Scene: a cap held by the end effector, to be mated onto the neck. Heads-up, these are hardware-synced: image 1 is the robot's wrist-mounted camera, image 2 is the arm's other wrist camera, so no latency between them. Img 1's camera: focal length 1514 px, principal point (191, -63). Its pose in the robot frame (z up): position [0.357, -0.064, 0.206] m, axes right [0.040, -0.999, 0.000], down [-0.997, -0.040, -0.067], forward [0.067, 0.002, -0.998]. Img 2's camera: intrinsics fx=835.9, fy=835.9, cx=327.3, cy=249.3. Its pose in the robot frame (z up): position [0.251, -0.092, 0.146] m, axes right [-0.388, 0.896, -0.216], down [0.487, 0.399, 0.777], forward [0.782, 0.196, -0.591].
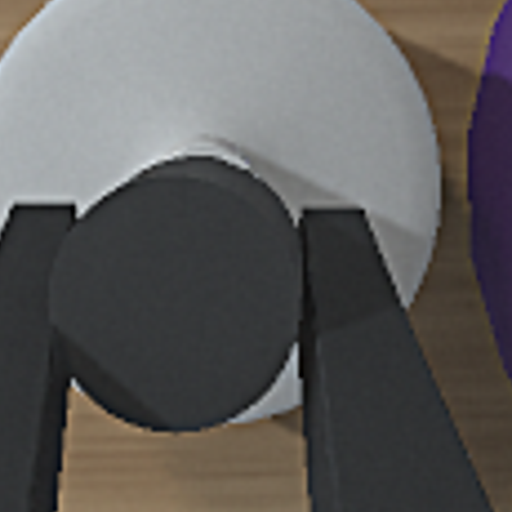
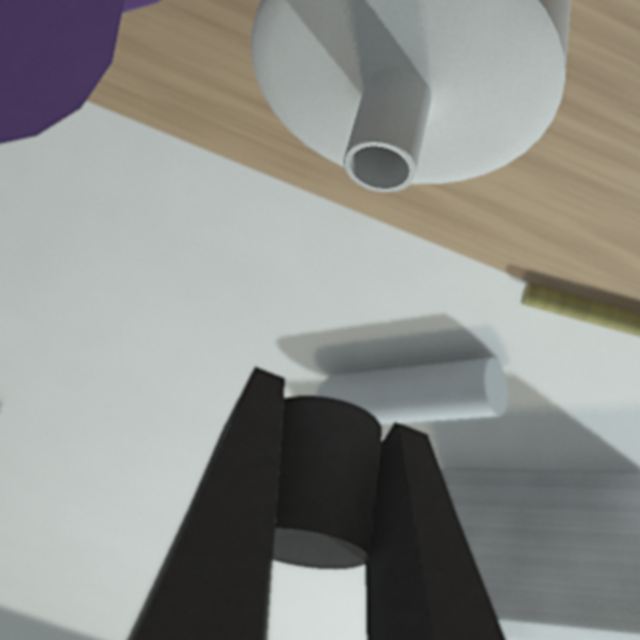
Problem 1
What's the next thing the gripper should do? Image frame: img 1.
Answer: Tilt the cap's rear end 5.1° right, pivoting on its leading end. Shift the cap 0.0010 m right. Then guide it straight on.
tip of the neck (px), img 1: (204, 204)
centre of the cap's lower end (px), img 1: (196, 264)
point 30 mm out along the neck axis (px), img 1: (208, 246)
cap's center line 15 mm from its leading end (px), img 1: (174, 301)
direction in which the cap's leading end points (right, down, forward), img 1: [0.09, 0.07, 0.99]
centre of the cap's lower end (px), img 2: (323, 420)
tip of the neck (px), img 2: (379, 168)
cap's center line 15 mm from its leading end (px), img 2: (304, 544)
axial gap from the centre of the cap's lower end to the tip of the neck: 0.0422 m
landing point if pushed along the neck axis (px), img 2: (384, 172)
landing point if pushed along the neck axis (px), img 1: (194, 199)
